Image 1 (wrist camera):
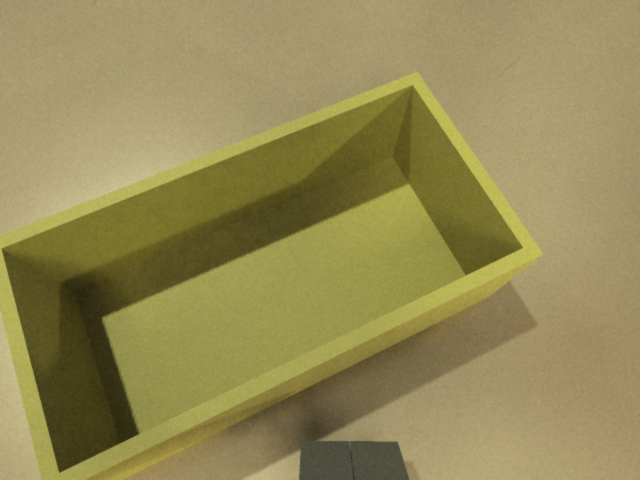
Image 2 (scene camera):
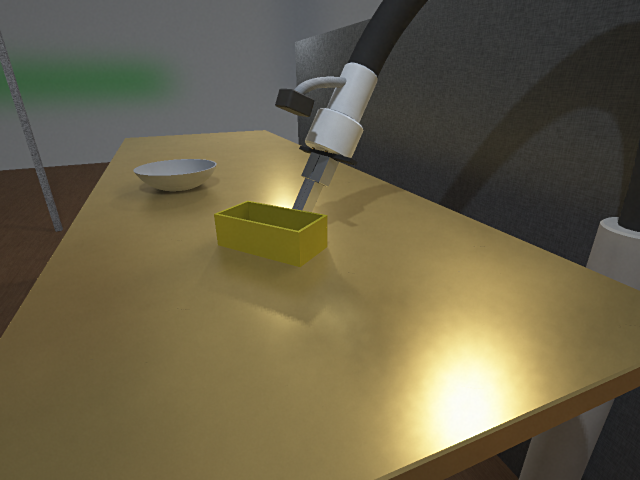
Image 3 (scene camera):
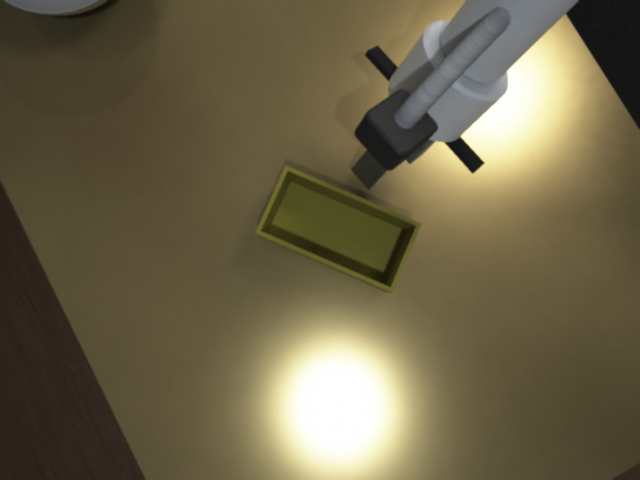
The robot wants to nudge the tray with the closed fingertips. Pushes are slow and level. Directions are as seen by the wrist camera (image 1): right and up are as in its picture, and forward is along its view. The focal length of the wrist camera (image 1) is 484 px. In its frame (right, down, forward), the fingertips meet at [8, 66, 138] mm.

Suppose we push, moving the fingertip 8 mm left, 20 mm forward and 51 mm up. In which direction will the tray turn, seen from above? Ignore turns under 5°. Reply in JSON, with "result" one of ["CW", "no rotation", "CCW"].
{"result": "CCW"}

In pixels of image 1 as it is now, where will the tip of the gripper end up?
[322, 283]

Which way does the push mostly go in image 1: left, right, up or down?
up

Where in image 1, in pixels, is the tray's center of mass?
[272, 278]

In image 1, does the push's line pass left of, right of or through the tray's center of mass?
Right of it

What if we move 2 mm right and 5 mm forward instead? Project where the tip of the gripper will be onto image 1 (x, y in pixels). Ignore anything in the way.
[354, 461]
